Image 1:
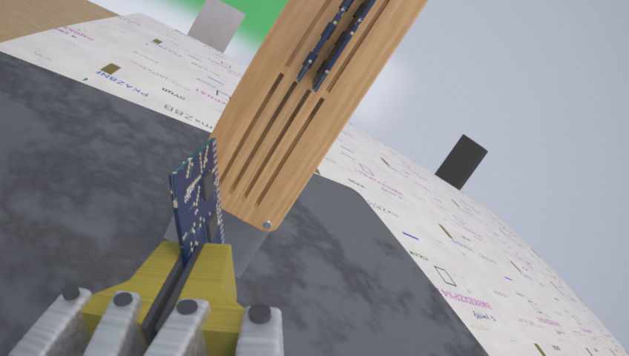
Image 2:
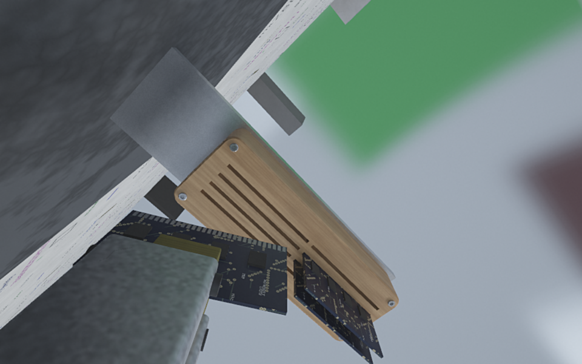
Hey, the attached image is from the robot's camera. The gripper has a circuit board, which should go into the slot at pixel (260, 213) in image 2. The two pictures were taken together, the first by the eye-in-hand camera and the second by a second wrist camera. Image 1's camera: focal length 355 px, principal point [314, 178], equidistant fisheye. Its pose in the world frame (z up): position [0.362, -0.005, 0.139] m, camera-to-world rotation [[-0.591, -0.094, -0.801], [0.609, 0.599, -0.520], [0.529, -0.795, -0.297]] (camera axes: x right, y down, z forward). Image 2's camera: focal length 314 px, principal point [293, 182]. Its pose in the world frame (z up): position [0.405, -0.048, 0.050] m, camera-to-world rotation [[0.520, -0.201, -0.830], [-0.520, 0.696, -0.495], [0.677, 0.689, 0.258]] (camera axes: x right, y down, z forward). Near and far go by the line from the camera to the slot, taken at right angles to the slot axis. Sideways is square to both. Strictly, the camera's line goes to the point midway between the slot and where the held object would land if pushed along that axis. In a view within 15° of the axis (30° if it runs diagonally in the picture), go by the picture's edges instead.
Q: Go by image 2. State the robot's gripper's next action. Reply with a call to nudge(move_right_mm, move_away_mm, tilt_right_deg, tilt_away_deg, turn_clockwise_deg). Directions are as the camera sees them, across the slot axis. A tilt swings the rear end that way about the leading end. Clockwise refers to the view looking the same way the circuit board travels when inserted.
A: nudge(18.6, 8.0, -1, 1, 31)
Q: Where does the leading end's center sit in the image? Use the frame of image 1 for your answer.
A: [220, 222]
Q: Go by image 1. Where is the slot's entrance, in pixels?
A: [260, 140]
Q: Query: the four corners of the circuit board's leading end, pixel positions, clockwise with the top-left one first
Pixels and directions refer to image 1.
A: [211, 140], [216, 140], [230, 288], [226, 288]
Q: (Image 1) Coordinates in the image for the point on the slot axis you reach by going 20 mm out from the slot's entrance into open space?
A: [253, 153]
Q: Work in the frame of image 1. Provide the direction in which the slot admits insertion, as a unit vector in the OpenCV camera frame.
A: [-0.01, -0.35, 0.94]
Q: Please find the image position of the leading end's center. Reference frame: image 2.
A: [211, 230]
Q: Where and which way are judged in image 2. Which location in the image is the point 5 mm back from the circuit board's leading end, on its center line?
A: [208, 236]
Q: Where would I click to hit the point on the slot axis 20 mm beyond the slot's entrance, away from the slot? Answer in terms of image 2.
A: [257, 231]
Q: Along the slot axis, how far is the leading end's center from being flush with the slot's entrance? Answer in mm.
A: 44 mm
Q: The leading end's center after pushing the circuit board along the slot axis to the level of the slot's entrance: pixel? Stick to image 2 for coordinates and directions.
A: [231, 189]
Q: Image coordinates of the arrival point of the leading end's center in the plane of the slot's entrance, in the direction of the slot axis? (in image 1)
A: [242, 178]
